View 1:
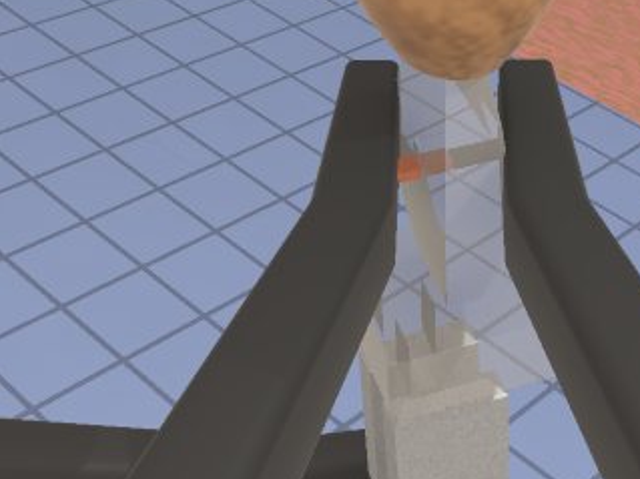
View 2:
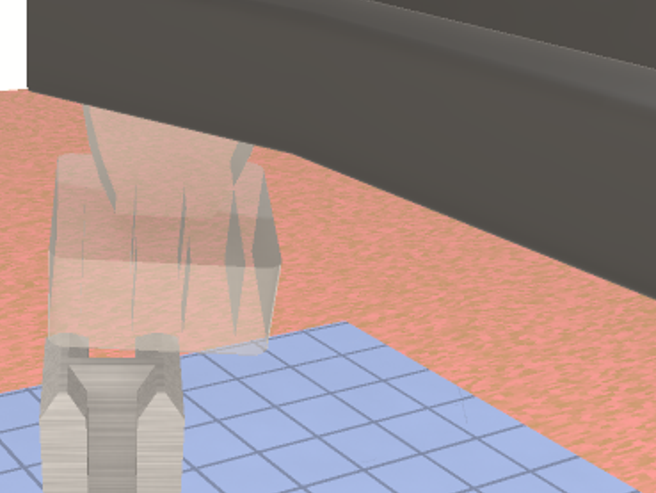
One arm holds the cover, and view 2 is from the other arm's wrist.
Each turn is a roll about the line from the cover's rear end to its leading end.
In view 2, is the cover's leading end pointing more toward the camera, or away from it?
away
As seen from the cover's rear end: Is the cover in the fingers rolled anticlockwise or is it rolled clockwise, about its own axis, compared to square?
anticlockwise
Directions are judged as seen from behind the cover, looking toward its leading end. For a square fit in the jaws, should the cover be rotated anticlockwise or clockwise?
clockwise
